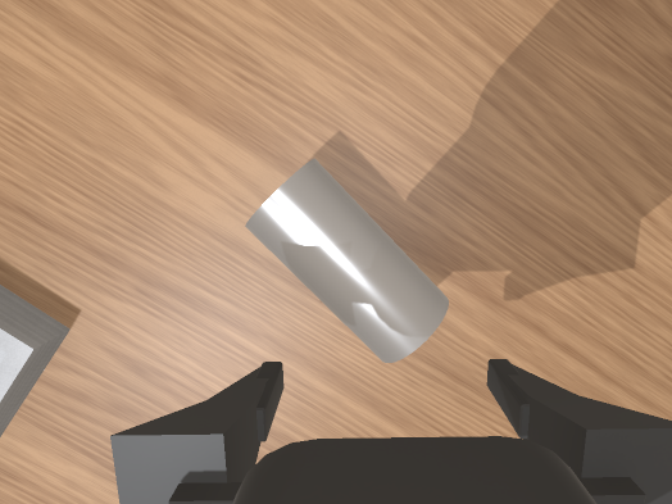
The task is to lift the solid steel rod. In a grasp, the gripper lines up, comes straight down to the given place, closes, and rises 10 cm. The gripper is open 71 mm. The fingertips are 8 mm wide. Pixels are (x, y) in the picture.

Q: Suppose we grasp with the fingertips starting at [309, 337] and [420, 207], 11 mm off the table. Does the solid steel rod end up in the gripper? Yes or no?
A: Yes
